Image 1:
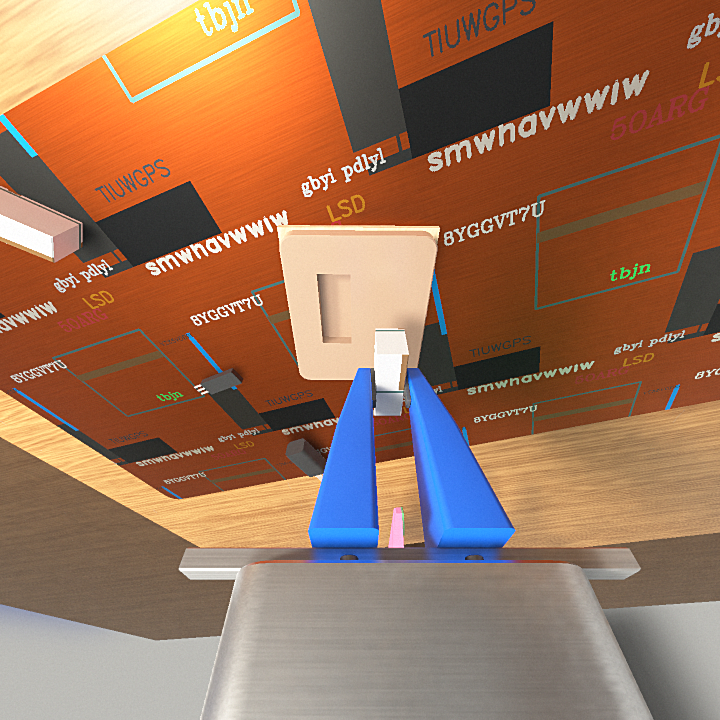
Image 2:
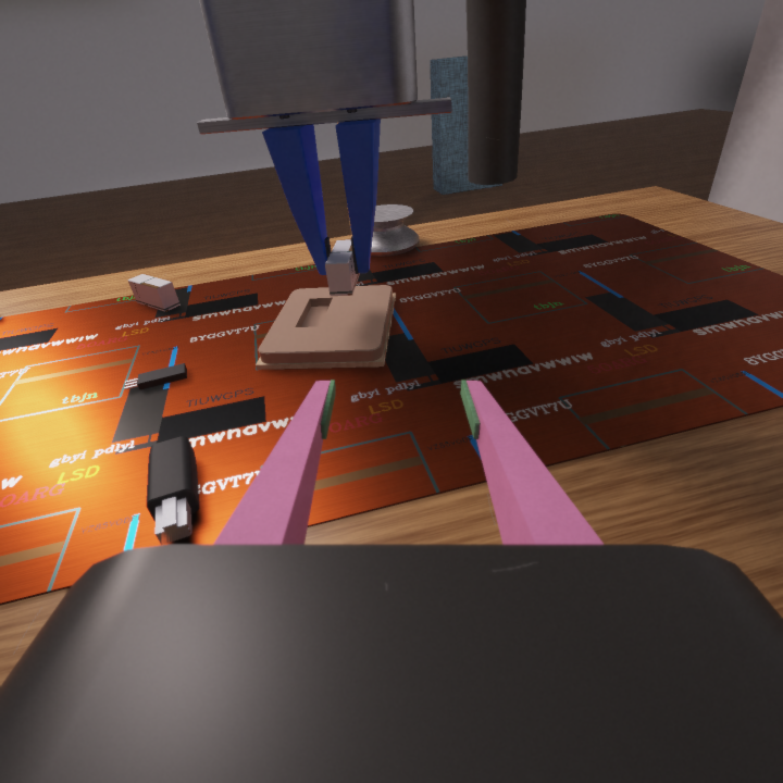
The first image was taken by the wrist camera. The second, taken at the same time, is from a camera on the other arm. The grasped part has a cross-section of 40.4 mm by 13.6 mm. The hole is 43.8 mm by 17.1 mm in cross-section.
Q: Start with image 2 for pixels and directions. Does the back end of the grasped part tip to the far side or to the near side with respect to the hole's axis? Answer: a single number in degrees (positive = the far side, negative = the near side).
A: 0
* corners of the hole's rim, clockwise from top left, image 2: [309, 298], [332, 297], [320, 326], [294, 327]
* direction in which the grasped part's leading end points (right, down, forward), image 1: [0.00, -0.65, 0.76]
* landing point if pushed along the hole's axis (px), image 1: [384, 331]
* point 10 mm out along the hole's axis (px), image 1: [334, 321]
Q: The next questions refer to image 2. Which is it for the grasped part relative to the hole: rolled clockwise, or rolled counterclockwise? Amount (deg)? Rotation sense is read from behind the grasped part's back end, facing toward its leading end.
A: 0°
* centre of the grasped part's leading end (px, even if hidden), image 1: [387, 360]
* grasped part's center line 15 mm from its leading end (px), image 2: [343, 259]
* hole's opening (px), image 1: [335, 311]
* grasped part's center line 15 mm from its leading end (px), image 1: [389, 380]
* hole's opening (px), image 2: [314, 311]
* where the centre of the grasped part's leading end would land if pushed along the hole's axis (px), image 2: [351, 319]
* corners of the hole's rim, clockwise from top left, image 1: [316, 274], [350, 274], [351, 343], [322, 343]
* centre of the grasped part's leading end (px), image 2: [346, 282]
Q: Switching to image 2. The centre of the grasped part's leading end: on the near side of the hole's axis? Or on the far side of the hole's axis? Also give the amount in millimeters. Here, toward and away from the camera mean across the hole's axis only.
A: 19.5 mm to the near side
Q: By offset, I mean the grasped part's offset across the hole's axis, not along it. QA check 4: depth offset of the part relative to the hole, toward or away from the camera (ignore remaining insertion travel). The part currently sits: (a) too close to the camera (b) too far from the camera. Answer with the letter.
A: a
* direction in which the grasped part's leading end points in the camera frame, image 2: [0.08, 0.82, 0.57]
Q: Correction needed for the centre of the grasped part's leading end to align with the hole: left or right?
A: left
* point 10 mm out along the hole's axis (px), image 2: [312, 298]
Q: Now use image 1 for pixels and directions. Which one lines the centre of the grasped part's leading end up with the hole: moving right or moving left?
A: left
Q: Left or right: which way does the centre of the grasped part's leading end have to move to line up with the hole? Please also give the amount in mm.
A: 27.5 mm left
